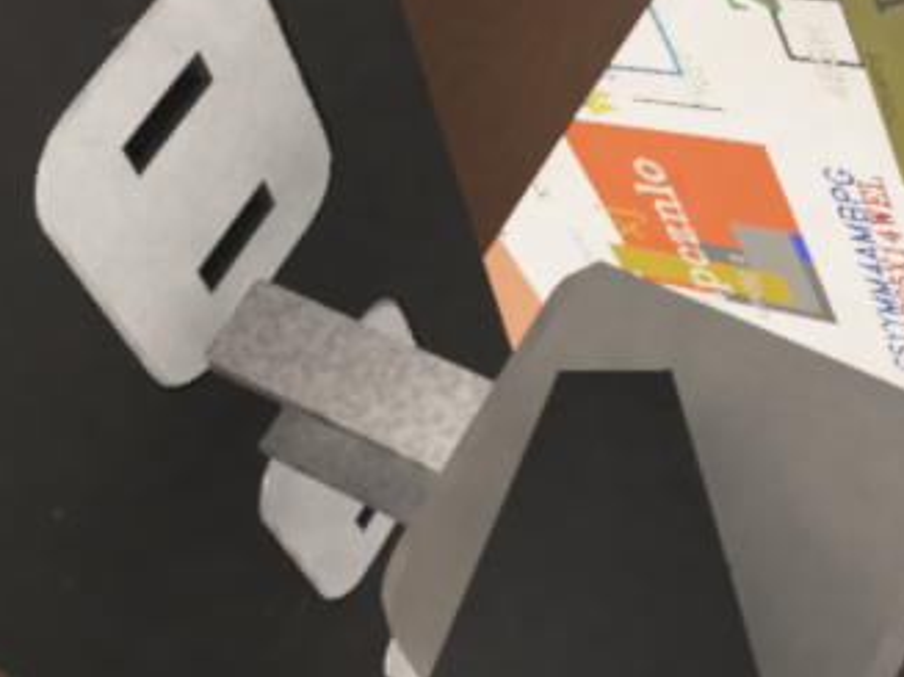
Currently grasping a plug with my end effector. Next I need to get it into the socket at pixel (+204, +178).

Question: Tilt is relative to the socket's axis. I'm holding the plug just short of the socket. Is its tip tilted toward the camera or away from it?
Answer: Toward the camera.

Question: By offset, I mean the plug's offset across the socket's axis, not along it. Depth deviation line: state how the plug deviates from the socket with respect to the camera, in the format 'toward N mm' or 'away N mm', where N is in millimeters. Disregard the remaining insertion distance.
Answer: away 10.5 mm

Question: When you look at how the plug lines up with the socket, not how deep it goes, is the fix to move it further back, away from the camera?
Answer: No

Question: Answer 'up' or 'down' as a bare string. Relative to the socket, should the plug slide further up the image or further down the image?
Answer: up
